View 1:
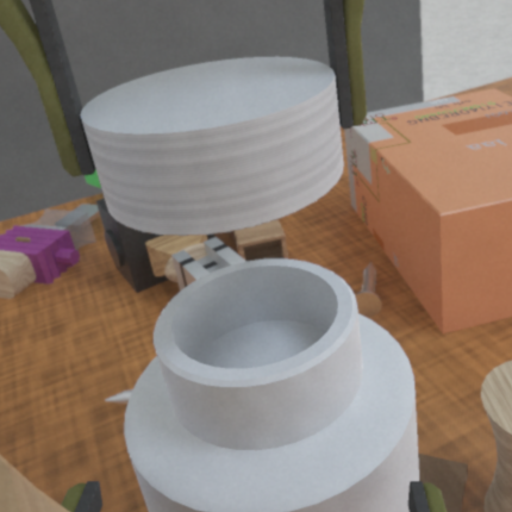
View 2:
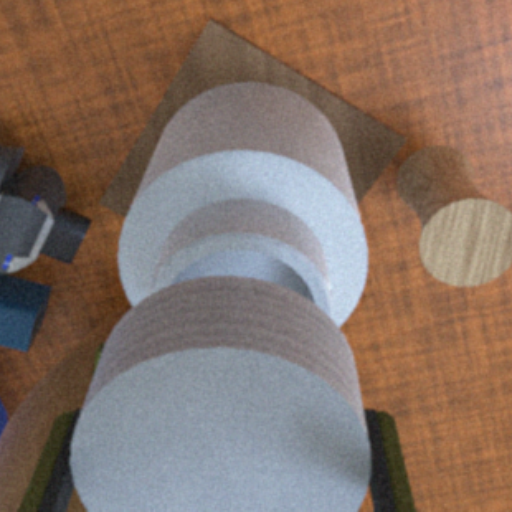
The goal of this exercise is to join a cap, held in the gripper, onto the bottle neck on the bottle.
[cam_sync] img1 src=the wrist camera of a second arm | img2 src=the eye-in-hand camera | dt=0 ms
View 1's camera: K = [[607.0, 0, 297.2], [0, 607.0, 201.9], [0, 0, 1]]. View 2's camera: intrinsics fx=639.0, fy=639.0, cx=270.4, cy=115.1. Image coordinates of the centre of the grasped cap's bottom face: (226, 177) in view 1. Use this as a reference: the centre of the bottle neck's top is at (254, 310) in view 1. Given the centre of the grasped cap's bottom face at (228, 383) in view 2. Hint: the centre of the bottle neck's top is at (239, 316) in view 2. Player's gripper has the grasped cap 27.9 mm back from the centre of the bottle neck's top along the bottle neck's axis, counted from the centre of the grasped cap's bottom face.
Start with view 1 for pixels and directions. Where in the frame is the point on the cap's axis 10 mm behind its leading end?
(217, 130)

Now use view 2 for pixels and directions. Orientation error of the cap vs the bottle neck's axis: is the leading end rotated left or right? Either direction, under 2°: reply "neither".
neither

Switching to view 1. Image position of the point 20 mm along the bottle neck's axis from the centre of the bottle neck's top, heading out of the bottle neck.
(238, 227)

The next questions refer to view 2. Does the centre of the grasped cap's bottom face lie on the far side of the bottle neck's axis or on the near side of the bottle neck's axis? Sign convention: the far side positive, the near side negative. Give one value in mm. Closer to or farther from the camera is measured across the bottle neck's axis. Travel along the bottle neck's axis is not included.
-6.7

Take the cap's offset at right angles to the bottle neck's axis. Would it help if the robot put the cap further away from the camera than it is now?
Yes

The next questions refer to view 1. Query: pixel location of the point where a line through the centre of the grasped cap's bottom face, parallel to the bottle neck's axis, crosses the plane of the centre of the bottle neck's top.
(248, 293)

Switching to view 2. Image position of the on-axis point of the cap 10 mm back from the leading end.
(224, 427)

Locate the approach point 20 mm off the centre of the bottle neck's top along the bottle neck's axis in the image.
(234, 381)

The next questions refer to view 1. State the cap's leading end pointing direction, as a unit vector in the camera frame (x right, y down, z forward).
[0.12, 0.89, 0.44]

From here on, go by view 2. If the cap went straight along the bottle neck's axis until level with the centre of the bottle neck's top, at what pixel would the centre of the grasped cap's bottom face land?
(236, 291)
